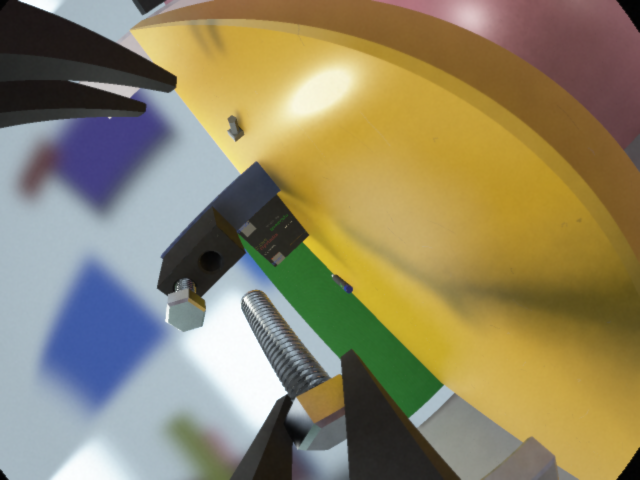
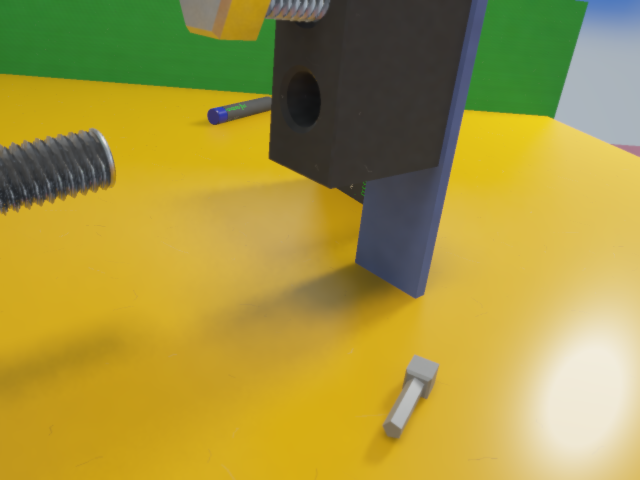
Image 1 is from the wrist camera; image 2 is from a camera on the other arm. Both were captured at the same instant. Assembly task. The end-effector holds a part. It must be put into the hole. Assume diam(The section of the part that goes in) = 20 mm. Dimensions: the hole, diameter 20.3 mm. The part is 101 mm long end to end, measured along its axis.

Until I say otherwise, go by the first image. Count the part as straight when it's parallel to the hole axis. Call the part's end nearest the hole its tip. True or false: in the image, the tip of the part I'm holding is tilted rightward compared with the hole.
False
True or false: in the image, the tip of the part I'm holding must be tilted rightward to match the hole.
True
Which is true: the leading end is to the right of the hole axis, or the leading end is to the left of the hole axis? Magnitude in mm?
23.2 mm right
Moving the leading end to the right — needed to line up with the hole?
No
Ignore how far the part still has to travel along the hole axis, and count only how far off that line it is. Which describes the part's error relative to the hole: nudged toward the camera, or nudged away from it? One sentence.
It's nudged away from the camera.
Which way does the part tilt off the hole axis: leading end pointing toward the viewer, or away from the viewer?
Away
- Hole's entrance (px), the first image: (211, 262)
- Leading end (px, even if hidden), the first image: (253, 302)
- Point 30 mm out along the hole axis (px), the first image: (213, 280)
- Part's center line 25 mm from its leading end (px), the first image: (266, 323)
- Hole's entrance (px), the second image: (299, 99)
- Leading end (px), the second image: (103, 158)
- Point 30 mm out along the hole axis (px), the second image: (228, 104)
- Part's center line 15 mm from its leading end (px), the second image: (54, 169)
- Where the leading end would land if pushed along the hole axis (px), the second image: (273, 138)
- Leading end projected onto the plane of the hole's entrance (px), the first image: (236, 258)
